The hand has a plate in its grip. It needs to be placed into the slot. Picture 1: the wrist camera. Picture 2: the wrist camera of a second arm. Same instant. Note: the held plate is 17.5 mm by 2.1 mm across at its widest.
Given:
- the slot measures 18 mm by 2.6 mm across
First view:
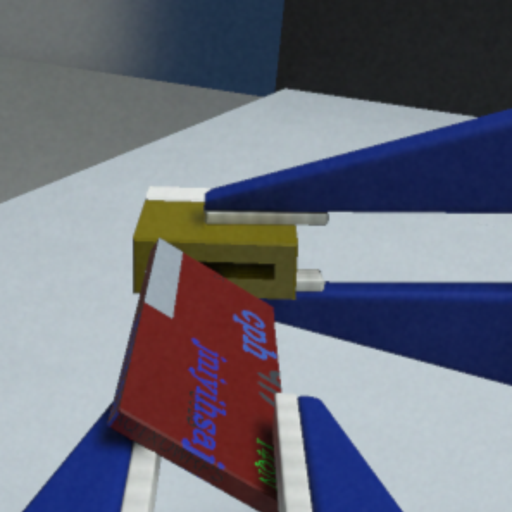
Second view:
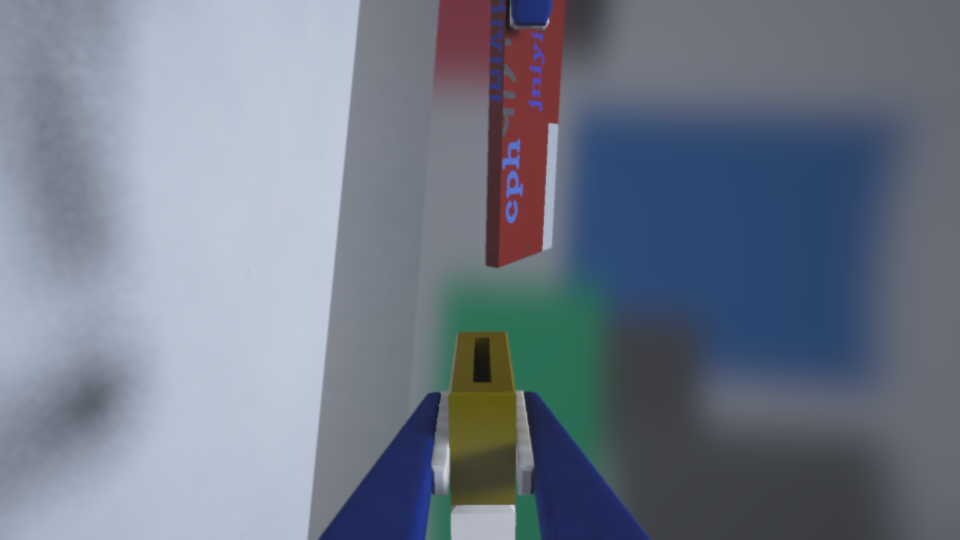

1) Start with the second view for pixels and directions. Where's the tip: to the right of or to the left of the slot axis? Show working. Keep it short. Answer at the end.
Tip at (521, 256), slot at (482, 357)
Gap along the axis ≈ 16.3 mm
Pushed straight in, it lands at (520, 357)
Its miss has a component of 38.2 px to the right
Scale that way ≈ 6.33 px/mm
Offset = 38.2 / 6.33 = 6.0 mm
Final answer: right

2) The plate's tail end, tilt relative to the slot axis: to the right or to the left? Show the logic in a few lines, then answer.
Tip at (521, 256)
30 mm back along its center line: (529, 41)
If it were straight, that would be at (523, 42)
The difference has a component of 5.9 px to the right
At about 7.32 px/mm, that's 5.9 / 7.32 = 0.8 mm
Its tail end leans asin(0.8 / 30) = 2° that way, so its tip points to the left
Final answer: right

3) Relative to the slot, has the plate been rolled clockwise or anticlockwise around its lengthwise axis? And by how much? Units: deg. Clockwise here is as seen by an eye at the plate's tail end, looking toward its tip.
32° clockwise

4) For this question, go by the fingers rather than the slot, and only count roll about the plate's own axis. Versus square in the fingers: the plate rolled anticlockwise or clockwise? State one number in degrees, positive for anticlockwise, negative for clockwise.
-32
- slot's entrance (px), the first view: (214, 269)
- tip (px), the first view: (212, 278)
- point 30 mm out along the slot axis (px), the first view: (205, 375)
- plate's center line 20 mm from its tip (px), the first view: (208, 352)
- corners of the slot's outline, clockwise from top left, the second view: (474, 337), (489, 337), (491, 382), (472, 382)
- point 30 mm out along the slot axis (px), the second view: (480, 163)
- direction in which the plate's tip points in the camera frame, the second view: [-0.02, 0.97, 0.24]
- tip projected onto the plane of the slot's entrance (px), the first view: (216, 232)
